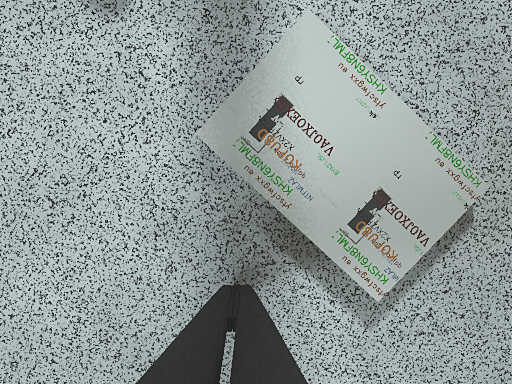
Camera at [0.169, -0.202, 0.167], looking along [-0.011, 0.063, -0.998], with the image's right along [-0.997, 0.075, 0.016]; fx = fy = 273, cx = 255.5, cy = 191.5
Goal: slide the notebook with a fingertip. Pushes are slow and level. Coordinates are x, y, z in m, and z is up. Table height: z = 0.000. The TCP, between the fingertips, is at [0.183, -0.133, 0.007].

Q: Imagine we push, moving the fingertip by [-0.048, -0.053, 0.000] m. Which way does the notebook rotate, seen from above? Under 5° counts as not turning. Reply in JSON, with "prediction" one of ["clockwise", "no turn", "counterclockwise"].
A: {"prediction": "no turn"}
